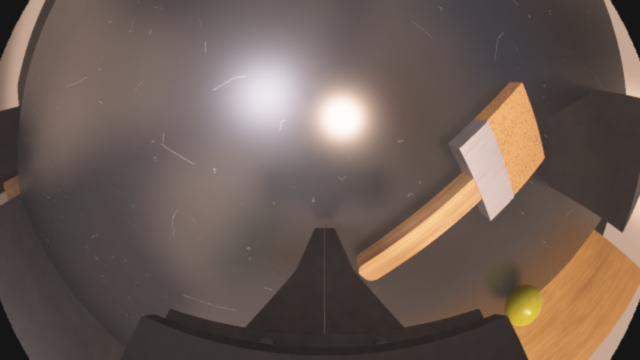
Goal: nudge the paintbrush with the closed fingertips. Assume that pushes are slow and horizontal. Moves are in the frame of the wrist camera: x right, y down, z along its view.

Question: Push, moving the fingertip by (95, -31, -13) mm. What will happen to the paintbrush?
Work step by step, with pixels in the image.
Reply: The push goes from (324, 230) to (478, 176).
In the image, it goes mostly right.
The center of mass is at (481, 176).
The push's line passes through the center of mass.
Pushing right, through the center of mass, slides it with almost no turn.
Answer: It slides along with almost no turn.

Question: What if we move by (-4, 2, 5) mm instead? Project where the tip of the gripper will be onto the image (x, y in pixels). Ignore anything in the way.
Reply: (317, 231)

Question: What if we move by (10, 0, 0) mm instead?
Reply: (341, 230)

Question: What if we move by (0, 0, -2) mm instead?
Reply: (324, 231)

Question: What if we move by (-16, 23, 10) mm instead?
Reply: (299, 260)

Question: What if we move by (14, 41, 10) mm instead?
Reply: (345, 285)
